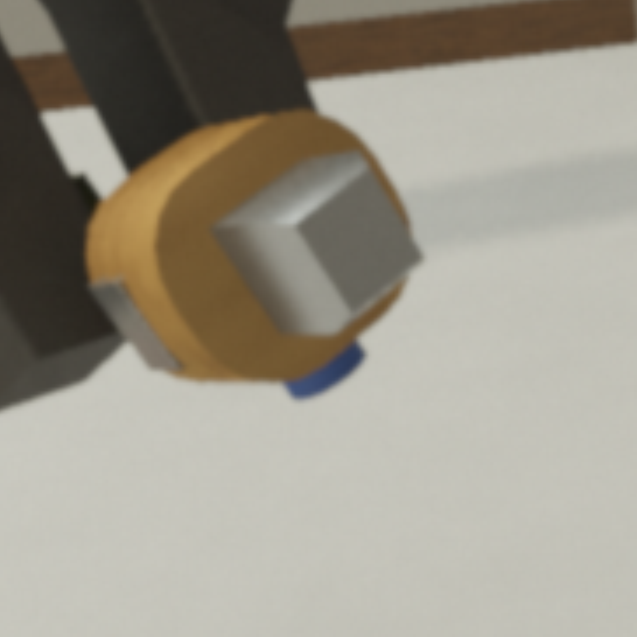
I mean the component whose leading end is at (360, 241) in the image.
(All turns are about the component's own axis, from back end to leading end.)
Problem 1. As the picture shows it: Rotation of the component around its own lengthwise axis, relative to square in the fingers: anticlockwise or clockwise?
anticlockwise
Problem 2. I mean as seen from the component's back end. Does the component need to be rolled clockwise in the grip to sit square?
no
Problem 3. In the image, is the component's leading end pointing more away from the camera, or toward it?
toward
